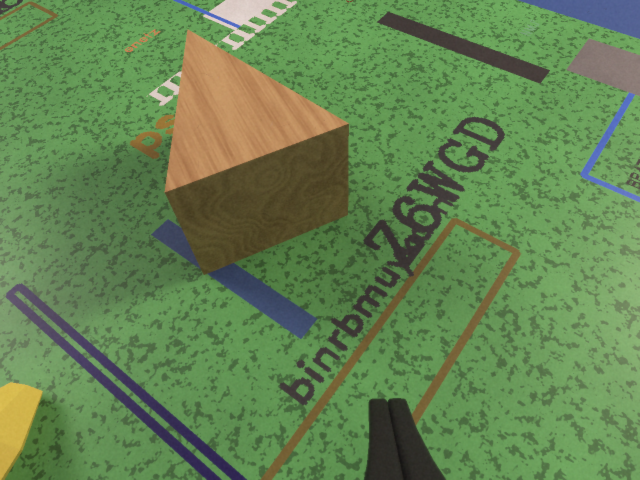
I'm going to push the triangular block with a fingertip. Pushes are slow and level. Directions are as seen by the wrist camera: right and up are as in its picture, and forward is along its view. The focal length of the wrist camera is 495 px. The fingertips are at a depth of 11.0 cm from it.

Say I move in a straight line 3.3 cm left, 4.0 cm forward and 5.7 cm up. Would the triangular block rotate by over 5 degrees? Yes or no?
No

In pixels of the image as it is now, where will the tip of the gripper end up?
[259, 176]

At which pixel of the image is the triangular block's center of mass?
[244, 158]

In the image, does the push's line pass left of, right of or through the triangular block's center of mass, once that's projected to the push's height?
Through it

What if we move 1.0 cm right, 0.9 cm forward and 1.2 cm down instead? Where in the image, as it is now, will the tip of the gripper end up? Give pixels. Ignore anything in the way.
[421, 446]

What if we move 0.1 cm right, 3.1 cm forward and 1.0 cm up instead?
[375, 338]

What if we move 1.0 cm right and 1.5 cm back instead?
[450, 436]
